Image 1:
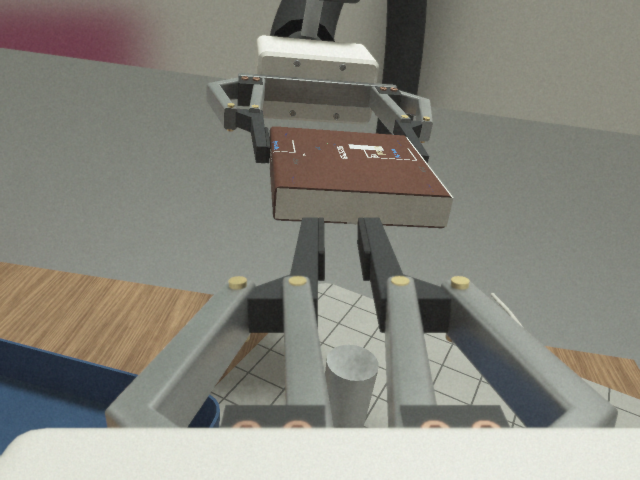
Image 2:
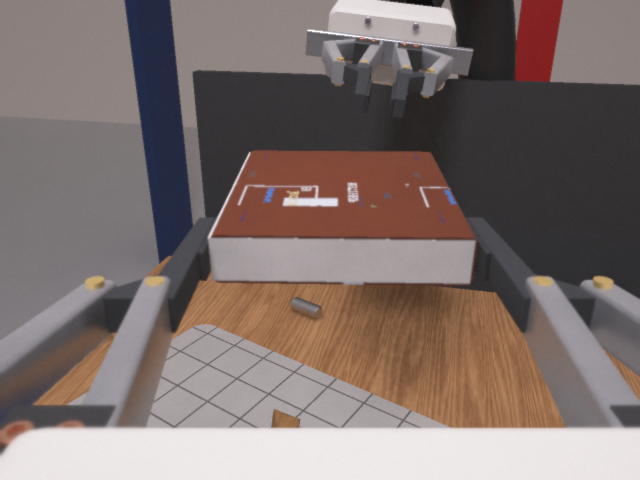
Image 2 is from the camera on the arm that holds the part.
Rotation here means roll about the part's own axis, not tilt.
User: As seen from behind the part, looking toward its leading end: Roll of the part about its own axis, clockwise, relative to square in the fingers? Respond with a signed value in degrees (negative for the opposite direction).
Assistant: 0
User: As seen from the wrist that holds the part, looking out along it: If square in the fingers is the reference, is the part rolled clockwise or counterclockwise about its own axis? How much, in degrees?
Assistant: 0°
